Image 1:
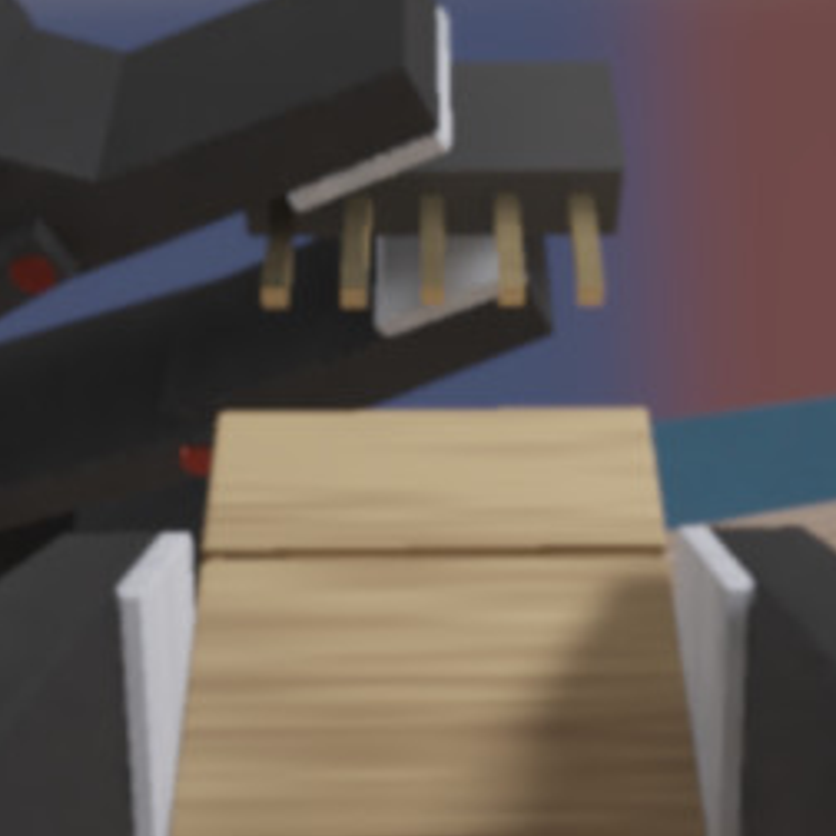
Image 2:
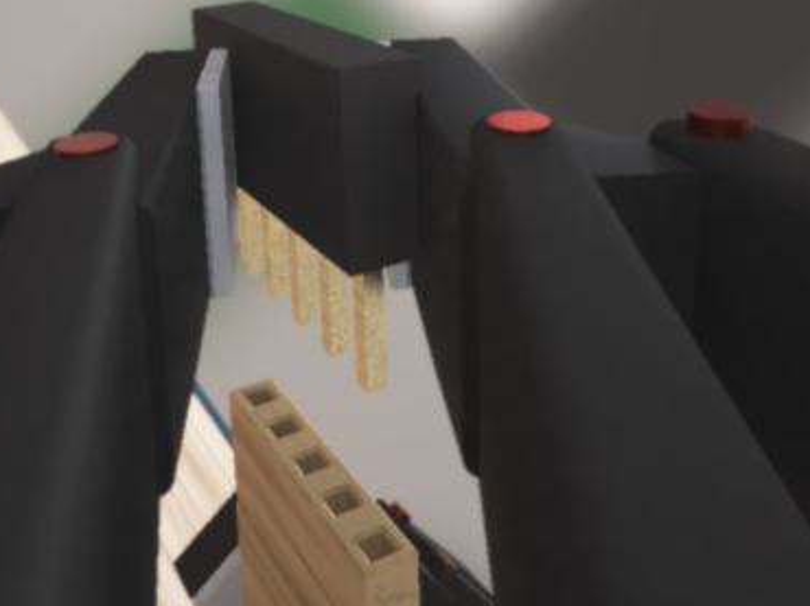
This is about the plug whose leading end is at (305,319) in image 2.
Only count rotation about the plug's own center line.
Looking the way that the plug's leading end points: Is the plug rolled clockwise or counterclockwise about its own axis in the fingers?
Counterclockwise
